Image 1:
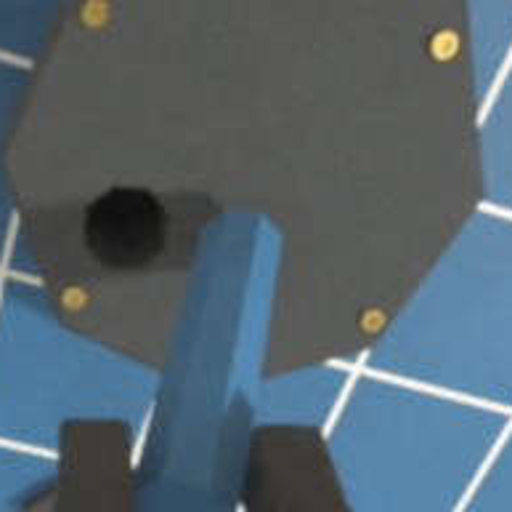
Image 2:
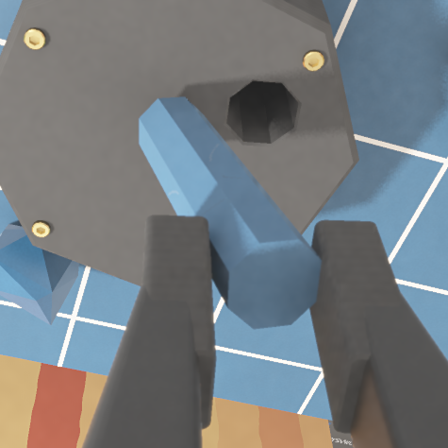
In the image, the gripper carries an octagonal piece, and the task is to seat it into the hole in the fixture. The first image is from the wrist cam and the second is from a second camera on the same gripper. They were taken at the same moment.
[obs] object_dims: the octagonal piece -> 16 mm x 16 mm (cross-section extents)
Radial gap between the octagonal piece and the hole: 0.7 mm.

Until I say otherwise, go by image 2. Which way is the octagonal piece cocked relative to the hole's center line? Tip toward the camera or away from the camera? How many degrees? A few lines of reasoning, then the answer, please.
Tip at [171, 129]
50 mm back along its center line: [227, 213]
If it were straight, that would be at [168, 258]
The difference has a component of 33.8 px toward the camera
At about 4.07 px/mm, that's 33.8 / 4.07 = 8.3 mm
Its back end leans asin(8.3 / 50) = 10° that way, so its tip points away from the camera
Answer: 10° away

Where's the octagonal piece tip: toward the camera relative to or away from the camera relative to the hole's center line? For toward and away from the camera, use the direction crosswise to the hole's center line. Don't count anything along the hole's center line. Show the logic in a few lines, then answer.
Image 2: tip at [171, 129], hole at [262, 114]
Image 1: tip at [240, 245], hole at [126, 229]
Let g be the gap along the axis, d the offset away from image 2's camera, and s the offset to the right in image 2
s ≈ -22.9 mm
In image 2 it looks -0.3 mm out along the axis: 0.49 g + 0.86 d + 0.1 s = -0.3
In image 1 it looks 5.8 mm out along the axis: 0.32 g - 0.95 d - 0.02 s = 5.8
Solving: g = 8.8 mm, d = -2.7 mm
Answer: toward
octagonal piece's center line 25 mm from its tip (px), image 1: [225, 314]
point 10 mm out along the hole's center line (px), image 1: [128, 245]
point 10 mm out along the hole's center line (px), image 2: [265, 134]
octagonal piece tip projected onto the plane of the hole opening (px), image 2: [171, 112]
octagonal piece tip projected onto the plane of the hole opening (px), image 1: [234, 232]
